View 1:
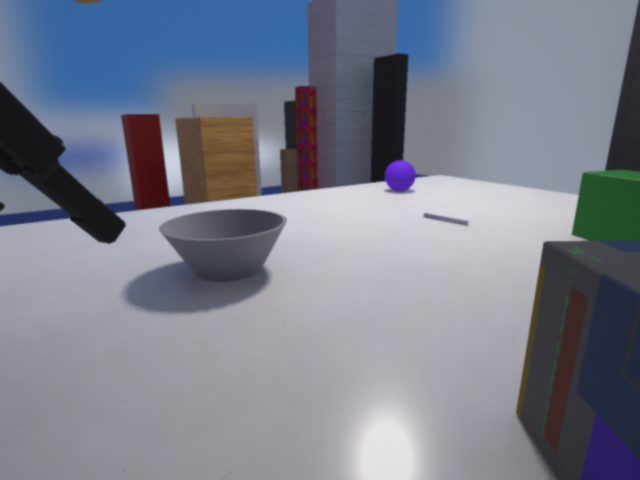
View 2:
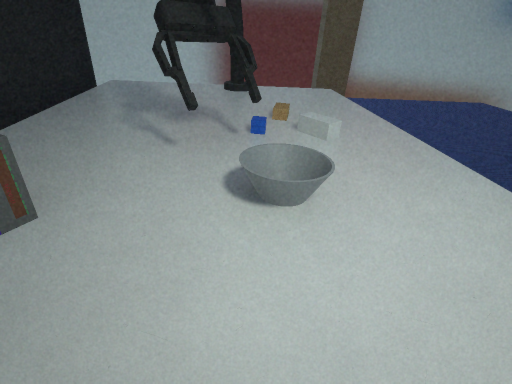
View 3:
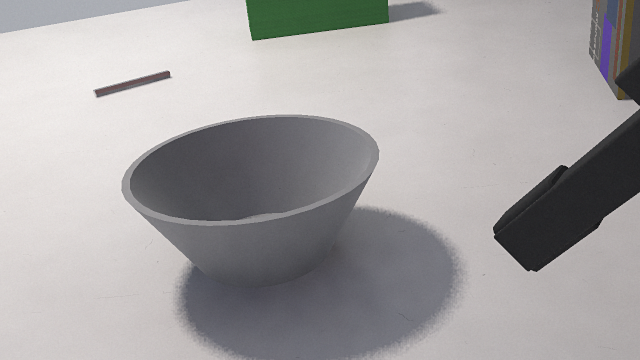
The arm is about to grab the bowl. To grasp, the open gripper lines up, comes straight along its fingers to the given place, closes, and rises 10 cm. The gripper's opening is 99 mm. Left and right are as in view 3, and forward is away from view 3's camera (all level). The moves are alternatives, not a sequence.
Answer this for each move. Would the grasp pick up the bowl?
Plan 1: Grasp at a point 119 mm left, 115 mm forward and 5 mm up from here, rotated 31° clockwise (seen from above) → No
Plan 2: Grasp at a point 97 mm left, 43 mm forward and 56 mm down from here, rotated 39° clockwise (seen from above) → No
